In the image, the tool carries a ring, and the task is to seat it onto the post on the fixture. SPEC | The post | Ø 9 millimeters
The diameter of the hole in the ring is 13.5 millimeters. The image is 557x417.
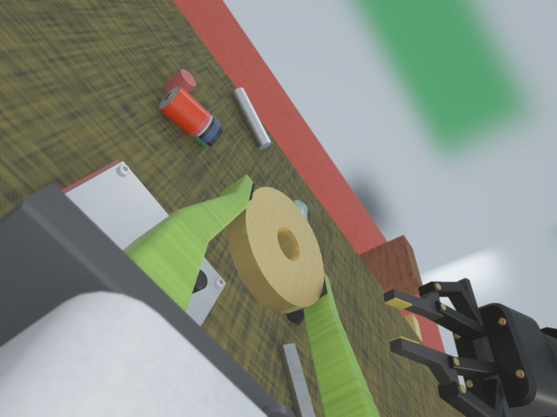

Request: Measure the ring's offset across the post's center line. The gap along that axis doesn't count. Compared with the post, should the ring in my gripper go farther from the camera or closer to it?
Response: It should go closer to the camera.
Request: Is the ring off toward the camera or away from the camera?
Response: away from the camera
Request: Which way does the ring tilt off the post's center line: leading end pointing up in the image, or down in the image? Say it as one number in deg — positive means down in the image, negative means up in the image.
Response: -1
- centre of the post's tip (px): (201, 278)
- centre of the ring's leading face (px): (271, 251)
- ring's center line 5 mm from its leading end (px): (281, 247)
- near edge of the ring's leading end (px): (235, 268)
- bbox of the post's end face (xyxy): [194, 270, 207, 286]
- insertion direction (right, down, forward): [-0.77, 0.41, 0.48]
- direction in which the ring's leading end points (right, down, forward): [-0.78, 0.40, 0.48]
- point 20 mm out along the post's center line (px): (234, 262)
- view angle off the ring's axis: 57°
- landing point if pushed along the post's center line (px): (207, 281)
